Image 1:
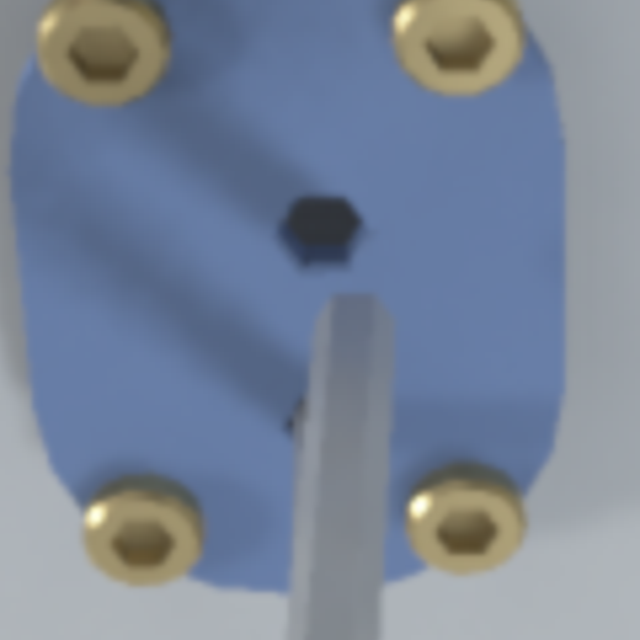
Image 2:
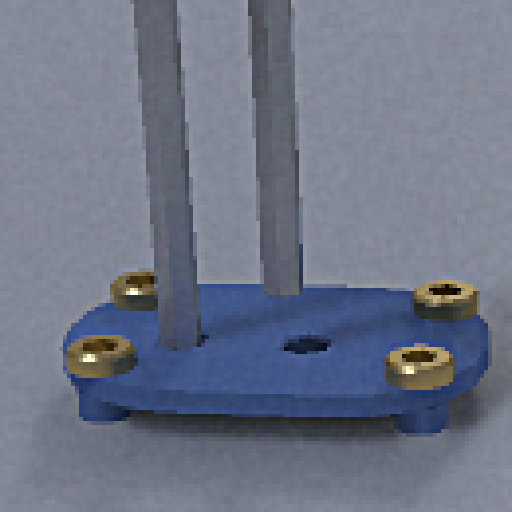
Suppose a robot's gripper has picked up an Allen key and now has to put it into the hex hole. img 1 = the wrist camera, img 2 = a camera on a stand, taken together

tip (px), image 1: [355, 319]
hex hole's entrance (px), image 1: [324, 234]
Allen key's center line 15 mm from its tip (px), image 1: [342, 495]
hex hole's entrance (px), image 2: [305, 343]
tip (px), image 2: [283, 293]
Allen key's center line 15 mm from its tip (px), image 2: [276, 139]
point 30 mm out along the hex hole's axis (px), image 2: [289, 39]
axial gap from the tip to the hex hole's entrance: 6 mm
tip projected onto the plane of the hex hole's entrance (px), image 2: [286, 349]
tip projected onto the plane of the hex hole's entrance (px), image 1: [354, 258]

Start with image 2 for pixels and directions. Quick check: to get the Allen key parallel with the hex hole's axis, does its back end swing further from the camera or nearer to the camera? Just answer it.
nearer

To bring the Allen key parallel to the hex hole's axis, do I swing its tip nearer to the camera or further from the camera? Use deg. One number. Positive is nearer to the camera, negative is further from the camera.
-3

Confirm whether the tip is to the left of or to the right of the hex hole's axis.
left

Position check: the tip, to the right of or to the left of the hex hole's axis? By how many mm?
2 mm left

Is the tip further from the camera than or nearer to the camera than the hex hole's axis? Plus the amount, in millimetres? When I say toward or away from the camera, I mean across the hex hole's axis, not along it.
1 mm nearer

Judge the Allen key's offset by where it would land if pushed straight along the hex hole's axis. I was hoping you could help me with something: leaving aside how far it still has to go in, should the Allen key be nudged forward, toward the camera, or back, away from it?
back

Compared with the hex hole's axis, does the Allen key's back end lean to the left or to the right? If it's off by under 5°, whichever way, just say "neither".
neither

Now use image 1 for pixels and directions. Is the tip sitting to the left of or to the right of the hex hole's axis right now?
right

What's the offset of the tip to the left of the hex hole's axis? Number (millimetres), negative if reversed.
-2

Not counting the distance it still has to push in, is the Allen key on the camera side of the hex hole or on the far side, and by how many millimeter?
On the far side, 2 mm.
